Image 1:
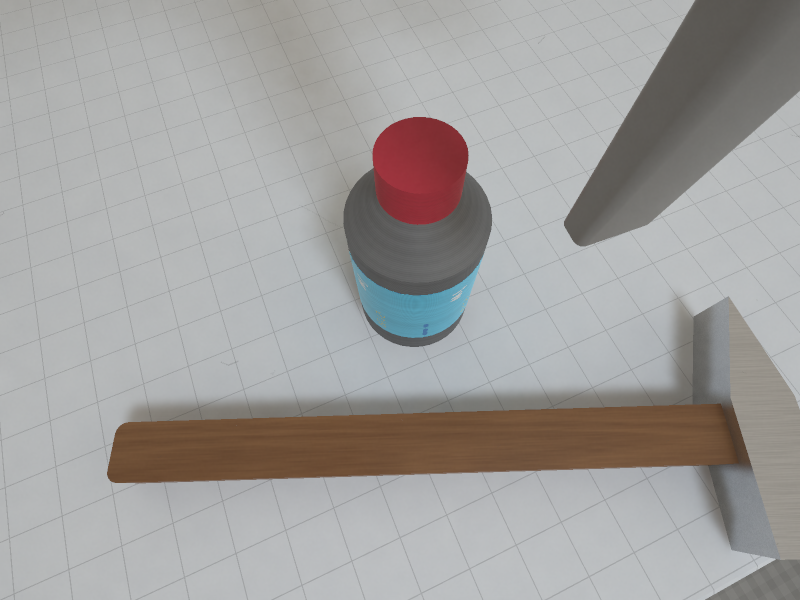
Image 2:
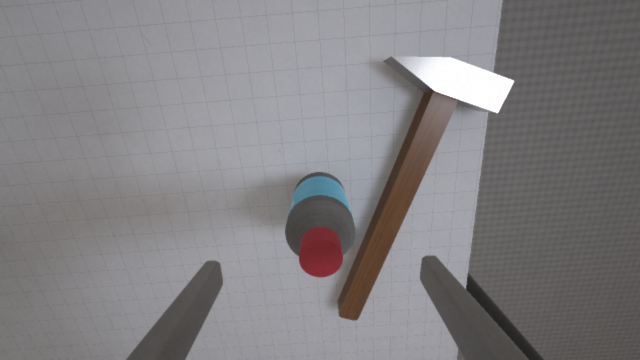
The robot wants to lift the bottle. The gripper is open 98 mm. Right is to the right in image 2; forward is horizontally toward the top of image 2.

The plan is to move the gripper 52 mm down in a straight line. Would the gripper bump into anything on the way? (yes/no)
no
